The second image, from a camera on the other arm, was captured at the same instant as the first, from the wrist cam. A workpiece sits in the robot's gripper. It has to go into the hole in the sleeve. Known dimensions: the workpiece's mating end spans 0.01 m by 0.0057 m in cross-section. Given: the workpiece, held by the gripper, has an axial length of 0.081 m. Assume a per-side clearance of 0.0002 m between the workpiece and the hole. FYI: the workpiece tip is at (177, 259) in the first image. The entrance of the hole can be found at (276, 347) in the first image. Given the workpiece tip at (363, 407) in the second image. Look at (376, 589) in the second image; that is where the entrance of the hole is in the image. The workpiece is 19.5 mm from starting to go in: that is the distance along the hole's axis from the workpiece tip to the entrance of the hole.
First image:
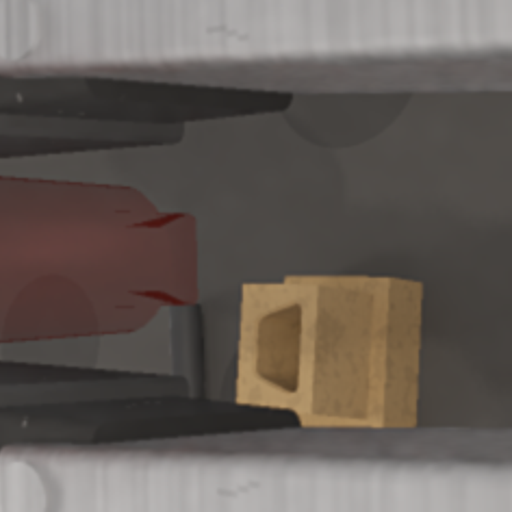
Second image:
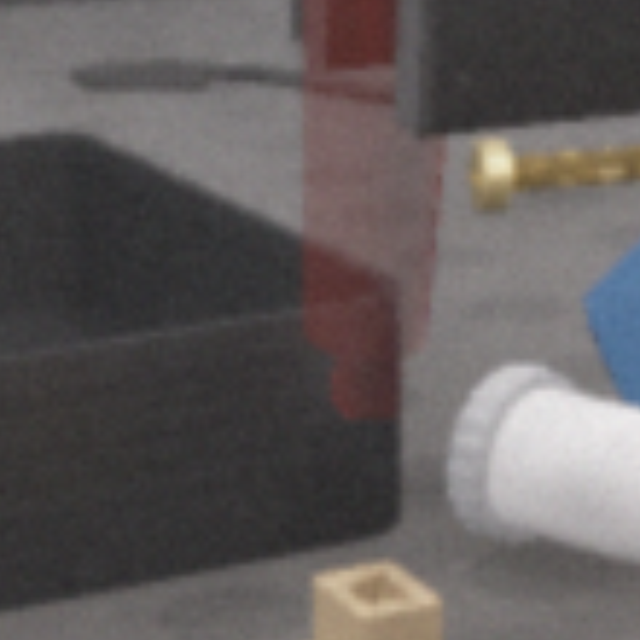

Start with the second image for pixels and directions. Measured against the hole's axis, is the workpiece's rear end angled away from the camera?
no

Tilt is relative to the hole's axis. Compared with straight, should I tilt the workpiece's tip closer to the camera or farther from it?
Closer to the camera.

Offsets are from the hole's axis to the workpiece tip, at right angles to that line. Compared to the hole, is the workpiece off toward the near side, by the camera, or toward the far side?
Toward the far side, 8 mm.

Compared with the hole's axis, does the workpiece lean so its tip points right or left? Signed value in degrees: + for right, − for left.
-4

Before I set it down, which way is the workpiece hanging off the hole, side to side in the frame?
Left
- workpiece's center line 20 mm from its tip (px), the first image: (42, 259)
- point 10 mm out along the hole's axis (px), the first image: (216, 339)
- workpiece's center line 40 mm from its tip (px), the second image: (378, 46)
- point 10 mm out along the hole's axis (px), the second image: (374, 508)
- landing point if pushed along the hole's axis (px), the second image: (366, 564)
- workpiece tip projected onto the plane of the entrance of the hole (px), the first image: (296, 278)

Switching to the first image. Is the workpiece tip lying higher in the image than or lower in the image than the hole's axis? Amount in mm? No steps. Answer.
higher, 8 mm
